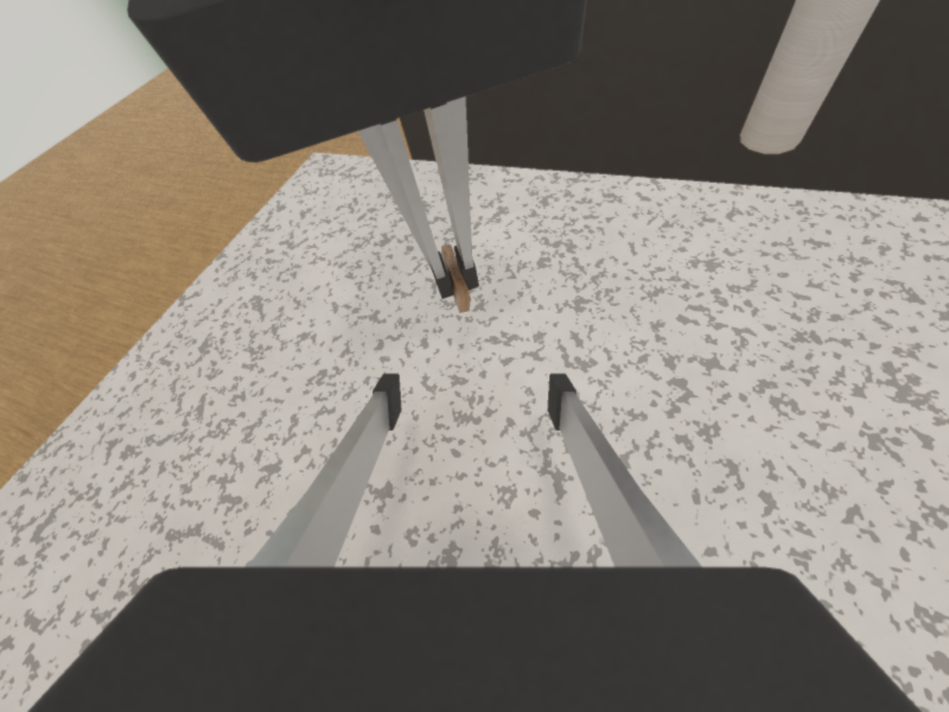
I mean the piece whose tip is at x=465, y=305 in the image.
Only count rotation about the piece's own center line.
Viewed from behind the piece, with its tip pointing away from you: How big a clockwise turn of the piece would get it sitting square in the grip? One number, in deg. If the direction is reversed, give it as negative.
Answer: 12

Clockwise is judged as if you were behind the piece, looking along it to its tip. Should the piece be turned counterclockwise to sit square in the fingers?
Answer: No

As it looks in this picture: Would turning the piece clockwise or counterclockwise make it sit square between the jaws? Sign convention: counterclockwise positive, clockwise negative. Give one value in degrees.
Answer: 12
